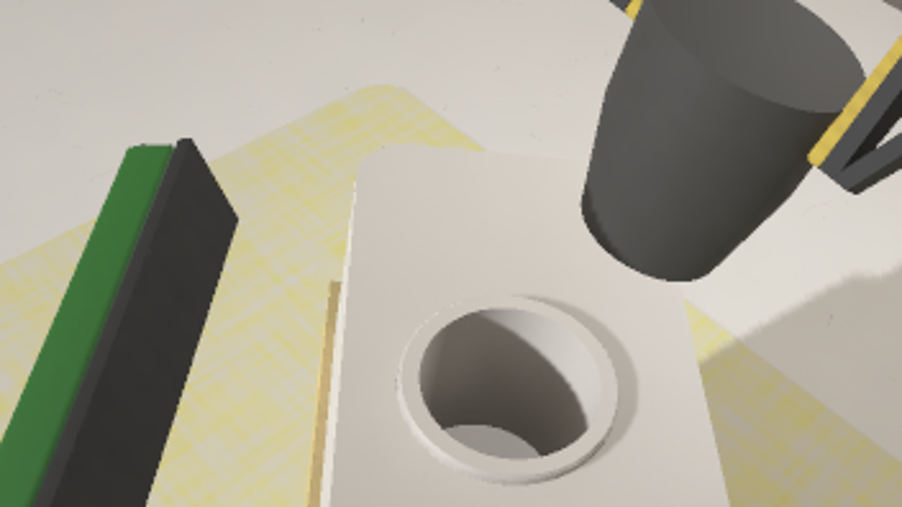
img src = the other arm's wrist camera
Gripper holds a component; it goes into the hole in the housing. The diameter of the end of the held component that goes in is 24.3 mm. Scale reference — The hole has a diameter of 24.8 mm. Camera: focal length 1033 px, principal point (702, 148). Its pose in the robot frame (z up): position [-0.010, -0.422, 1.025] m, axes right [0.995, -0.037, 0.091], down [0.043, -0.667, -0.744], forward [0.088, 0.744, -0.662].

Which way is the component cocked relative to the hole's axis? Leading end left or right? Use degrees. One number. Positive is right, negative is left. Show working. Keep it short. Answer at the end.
Leading end at (652, 224)
20 mm back along its center line: (723, 98)
If it were straight, that would be at (702, 97)
The difference has a component of 21.1 px right
At about 9.07 px/mm, that's 21.1 / 9.07 = 2.3 mm
Its tail end leans asin(2.3 / 20) = 7° that way, so its leading end points left
Answer: -7
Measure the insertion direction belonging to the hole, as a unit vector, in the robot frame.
[-0.21, -0.03, -0.98]
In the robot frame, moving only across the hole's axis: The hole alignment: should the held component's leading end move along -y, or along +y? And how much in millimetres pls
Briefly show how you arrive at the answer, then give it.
Move right ≈ -10.2 mm, along [0.96, -0.21, -0.20]
Move farther from the camera ≈ -4.1 mm, along [0.20, 0.98, -0.08]
y: -10.2 × -0.21 + -4.1 × 0.98 = -1.9 mm
Answer: -y, 1.9 mm
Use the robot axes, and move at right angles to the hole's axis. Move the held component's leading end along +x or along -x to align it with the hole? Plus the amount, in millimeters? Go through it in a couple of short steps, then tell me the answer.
Move right ≈ -10.2 mm, along [0.96, -0.21, -0.20]
Move farther from the camera ≈ -4.1 mm, along [0.20, 0.98, -0.08]
x: -10.2 × 0.96 + -4.1 × 0.2 = -10.6 mm
Answer: -x, 10.6 mm
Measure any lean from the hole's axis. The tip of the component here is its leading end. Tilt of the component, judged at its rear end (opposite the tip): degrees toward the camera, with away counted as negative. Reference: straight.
-4°
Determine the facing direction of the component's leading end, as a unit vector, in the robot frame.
[-0.34, -0.08, -0.94]
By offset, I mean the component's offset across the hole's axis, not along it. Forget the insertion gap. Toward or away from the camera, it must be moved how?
Toward the camera
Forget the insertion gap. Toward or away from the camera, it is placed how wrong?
Too far away from the camera
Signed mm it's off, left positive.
-10.2 mm
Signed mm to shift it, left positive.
10.2 mm
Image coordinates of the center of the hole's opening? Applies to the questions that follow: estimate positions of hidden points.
(512, 379)
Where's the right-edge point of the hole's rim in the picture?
(599, 408)
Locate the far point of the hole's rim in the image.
(538, 314)
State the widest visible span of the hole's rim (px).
184 px
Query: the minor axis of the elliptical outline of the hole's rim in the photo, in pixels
149 px
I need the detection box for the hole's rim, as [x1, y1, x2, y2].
[419, 308, 601, 458]
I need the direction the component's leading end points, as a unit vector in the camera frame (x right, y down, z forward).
[-0.42, 0.74, 0.53]
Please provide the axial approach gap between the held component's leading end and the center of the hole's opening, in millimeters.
31.2 mm
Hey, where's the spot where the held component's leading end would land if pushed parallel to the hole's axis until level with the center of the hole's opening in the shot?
(591, 380)
